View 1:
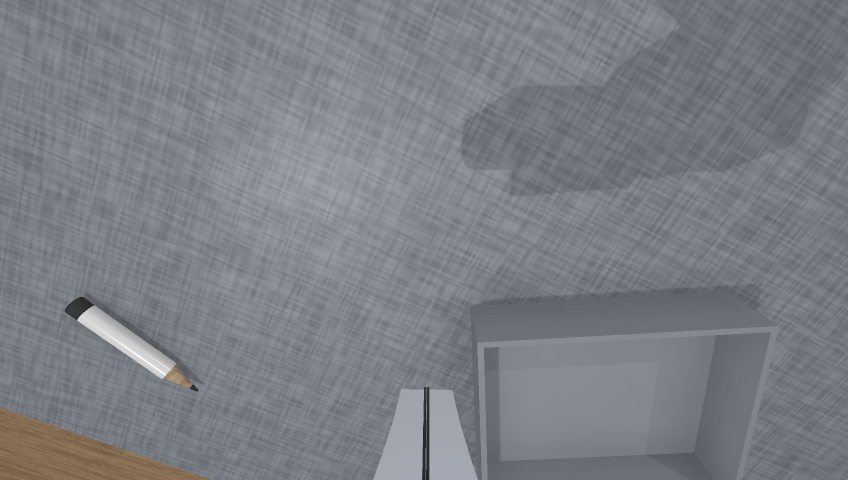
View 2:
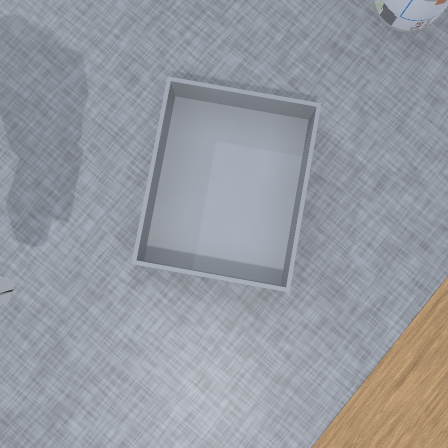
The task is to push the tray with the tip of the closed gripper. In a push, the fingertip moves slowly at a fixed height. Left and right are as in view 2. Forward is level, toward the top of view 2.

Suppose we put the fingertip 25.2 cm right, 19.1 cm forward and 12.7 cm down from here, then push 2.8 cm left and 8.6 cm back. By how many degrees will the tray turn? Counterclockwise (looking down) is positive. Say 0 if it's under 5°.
-19
